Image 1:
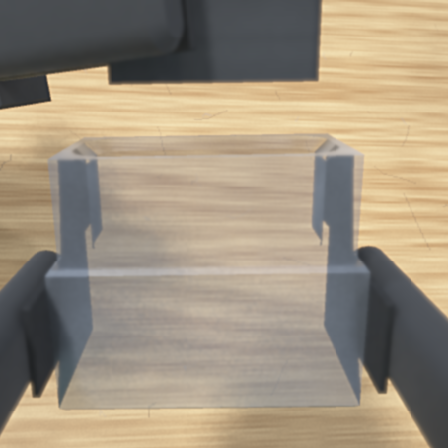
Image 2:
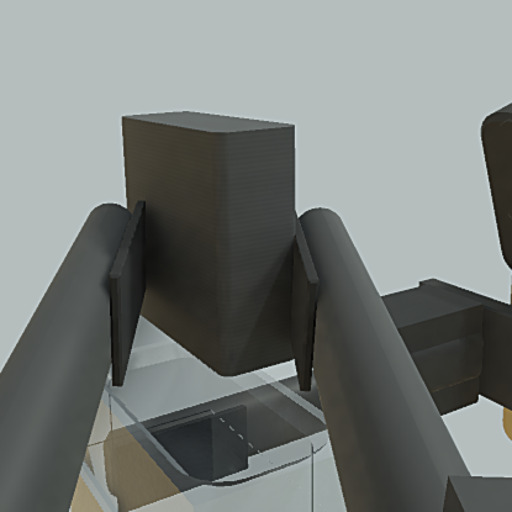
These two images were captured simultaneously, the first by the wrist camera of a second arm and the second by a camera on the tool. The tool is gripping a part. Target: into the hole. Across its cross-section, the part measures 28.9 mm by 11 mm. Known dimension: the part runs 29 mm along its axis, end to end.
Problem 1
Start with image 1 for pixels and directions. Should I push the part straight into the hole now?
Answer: Yes. It's lined up and straight, so slide it straight in.
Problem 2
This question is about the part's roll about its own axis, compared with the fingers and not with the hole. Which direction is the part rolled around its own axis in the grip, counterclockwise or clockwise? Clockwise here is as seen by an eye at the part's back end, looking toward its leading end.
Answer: Counterclockwise
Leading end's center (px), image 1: (212, 81)
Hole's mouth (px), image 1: (205, 144)
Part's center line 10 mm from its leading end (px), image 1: (211, 6)
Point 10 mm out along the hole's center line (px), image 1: (204, 76)
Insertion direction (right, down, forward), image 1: [0.02, 0.95, 0.30]
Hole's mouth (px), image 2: (200, 398)
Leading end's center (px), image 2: (206, 330)
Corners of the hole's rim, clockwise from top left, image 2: (98, 366), (196, 342), (328, 438), (206, 480)
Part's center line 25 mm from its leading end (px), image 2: (200, 149)
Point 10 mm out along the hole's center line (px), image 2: (197, 330)
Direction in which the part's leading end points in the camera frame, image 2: [0.03, 0.97, 0.23]
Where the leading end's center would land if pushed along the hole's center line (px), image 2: (208, 391)
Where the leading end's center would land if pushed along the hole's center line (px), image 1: (213, 146)
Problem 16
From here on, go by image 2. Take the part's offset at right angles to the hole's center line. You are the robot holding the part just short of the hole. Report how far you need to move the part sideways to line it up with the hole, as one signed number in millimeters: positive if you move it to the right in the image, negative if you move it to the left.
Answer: -1.2 mm
